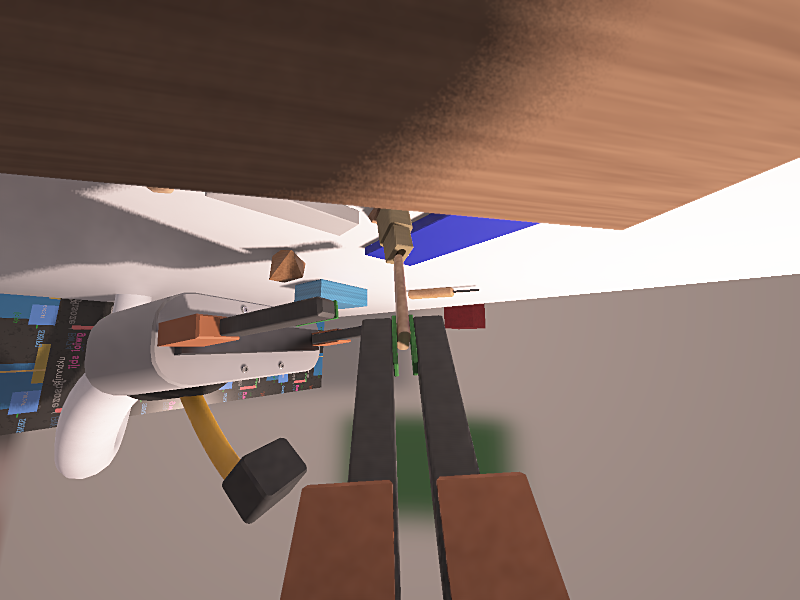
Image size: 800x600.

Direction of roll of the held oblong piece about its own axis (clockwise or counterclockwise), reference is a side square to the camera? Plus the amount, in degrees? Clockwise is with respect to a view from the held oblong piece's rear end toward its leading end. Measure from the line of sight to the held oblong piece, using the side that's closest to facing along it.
Clockwise, 7°
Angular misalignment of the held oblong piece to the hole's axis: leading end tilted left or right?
Right
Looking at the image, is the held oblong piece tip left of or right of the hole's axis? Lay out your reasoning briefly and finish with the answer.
Leading end at x=398, y=263, hole at x=399, y=255
Gap along the axis ≈ 4.8 mm
Pushed straight in, it lands at x=397, y=256
Its miss has a component of 2.3 px left
Scale that way ≈ 1.68 px/mm
Offset = 2.3 / 1.68 = 1.4 mm
Final answer: Left
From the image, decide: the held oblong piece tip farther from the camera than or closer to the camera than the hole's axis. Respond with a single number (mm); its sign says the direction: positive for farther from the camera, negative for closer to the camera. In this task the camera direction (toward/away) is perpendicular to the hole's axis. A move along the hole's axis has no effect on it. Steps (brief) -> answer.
Leading end at x=398, y=263, hole at x=399, y=255
Gap along the axis ≈ 4.8 mm
Pushed straight in, it lands at x=397, y=256
Its miss has a component of 0.8 px farther from the camera
Scale that way ≈ 1.03 px/mm
Offset = 0.8 / 1.03 = 0.8 mm
Final answer: 0.8
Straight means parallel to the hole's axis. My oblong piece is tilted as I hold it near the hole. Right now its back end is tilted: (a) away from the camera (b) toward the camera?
b
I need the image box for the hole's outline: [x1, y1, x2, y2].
[392, 248, 406, 261]
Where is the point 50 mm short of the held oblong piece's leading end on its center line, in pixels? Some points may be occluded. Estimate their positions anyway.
x=402, y=325
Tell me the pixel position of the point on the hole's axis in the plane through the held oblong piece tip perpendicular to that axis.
x=400, y=262
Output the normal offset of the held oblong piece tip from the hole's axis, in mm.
1.6 mm
